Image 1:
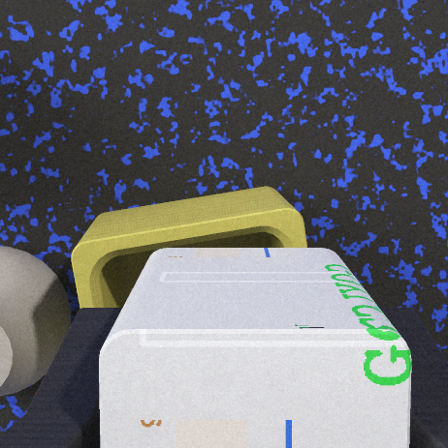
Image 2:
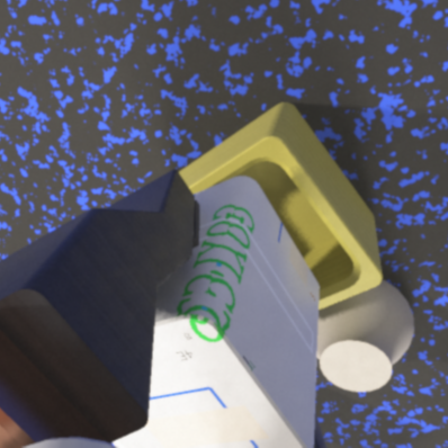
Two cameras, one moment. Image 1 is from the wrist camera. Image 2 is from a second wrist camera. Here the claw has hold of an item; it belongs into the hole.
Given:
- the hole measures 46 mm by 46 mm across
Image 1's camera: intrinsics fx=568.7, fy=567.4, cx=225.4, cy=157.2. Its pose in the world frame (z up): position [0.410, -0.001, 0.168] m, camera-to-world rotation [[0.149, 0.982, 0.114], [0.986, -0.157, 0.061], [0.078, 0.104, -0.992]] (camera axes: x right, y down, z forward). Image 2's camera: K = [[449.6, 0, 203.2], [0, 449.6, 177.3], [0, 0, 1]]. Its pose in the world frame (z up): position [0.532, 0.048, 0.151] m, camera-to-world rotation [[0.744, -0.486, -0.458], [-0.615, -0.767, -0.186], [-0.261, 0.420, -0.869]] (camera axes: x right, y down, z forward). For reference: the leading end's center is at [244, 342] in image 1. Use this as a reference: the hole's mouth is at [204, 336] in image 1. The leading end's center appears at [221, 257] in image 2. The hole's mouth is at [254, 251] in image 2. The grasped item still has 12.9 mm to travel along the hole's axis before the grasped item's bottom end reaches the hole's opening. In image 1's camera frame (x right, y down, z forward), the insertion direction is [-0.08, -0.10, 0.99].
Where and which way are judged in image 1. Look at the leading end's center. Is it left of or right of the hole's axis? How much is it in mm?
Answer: Right, 8.8 mm
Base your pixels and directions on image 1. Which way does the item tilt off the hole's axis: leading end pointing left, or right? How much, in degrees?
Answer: Right, 4 deg
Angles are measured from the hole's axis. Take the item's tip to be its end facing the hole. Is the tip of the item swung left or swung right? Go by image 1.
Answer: It's swung right.
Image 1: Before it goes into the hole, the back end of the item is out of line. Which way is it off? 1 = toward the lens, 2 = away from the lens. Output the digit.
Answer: 1
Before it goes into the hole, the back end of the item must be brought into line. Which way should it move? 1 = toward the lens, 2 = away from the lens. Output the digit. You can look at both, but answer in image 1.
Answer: 2
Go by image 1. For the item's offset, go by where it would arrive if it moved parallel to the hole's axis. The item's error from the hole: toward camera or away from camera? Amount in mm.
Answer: Toward camera, 2.5 mm.
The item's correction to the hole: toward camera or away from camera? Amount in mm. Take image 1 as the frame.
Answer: Away from camera, 2.5 mm.
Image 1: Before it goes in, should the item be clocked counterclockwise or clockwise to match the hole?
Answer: counterclockwise
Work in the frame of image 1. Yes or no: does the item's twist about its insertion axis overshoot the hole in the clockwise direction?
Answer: Yes
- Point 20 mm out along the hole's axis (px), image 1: [208, 376]
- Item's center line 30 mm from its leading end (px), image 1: [249, 413]
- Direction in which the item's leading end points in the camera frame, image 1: [0.00, -0.08, 1.00]
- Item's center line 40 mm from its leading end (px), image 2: [181, 379]
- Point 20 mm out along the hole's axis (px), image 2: [242, 292]
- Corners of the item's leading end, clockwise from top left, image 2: [124, 224], [249, 172], [322, 292], [199, 324]
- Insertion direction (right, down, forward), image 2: [0.26, -0.42, 0.87]
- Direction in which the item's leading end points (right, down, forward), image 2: [0.24, -0.49, 0.84]
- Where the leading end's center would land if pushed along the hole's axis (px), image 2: [230, 233]
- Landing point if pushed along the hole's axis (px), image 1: [238, 319]
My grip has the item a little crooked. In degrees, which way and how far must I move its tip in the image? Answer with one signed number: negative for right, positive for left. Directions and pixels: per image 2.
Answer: -2°
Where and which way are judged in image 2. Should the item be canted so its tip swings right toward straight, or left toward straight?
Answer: Right
